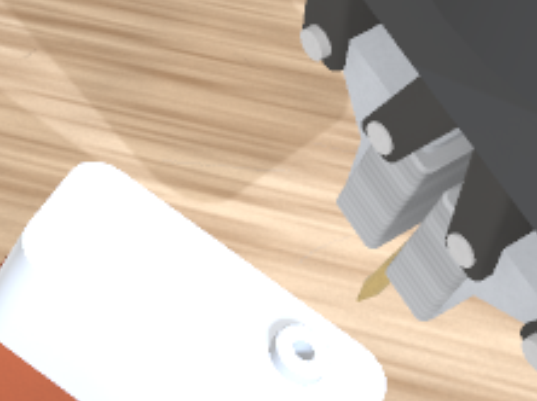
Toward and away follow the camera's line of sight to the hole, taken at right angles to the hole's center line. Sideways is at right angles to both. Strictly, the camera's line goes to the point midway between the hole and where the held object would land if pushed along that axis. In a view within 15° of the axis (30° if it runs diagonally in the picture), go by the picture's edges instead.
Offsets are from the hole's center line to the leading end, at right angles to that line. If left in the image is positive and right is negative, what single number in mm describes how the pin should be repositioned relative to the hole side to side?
+1.0 mm
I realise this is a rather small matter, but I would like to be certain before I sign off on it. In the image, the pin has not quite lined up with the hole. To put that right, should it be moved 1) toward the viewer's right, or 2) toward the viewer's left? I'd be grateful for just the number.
2
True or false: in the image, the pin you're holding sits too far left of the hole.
False
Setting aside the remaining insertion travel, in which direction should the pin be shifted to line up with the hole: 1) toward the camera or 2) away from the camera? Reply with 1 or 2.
1
